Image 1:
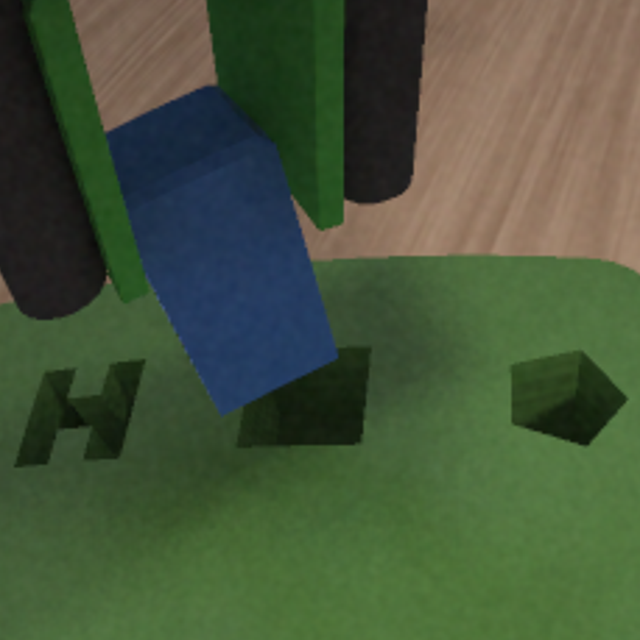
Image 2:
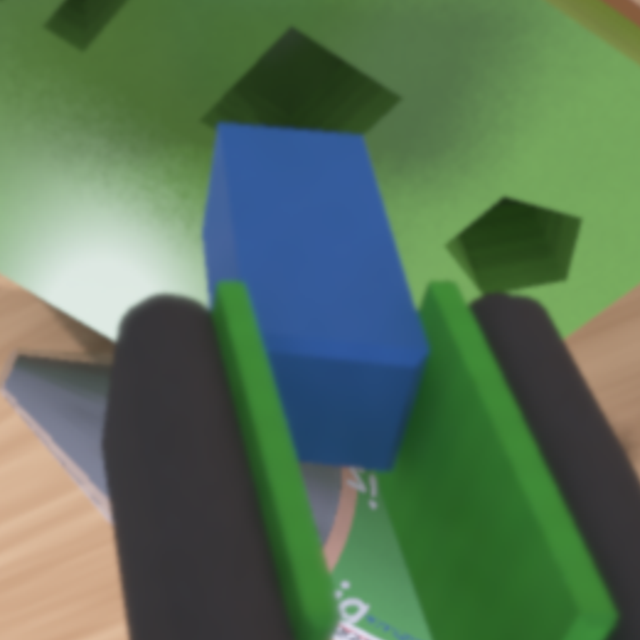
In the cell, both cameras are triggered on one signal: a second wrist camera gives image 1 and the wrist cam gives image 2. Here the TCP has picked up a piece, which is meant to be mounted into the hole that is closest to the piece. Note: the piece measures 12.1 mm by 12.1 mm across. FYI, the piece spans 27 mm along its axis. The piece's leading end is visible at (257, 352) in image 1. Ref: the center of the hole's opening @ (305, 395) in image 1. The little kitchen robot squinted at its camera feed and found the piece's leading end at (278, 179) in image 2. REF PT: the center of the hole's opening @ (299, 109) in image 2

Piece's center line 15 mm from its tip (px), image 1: (212, 243)
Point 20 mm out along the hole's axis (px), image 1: (258, 265)
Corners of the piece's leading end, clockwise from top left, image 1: (192, 345), (284, 299), (328, 362), (229, 411)
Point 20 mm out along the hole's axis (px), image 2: (332, 246)
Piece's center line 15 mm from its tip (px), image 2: (300, 296)
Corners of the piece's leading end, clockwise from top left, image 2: (226, 126), (348, 137), (327, 230), (211, 219)
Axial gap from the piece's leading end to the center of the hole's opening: 1.0 cm
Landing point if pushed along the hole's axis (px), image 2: (265, 114)
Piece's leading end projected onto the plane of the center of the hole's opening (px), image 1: (282, 412)
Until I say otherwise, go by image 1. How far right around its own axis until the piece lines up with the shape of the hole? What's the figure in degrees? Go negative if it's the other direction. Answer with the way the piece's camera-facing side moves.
-31
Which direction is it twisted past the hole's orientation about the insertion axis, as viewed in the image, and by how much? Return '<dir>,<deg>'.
counterclockwise,31
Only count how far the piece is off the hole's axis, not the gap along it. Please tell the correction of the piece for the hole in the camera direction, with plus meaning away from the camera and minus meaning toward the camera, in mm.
+1 mm
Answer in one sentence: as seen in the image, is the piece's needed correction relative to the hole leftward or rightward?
Its needed correction is rightward.
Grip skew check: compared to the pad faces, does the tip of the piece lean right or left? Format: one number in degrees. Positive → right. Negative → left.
8
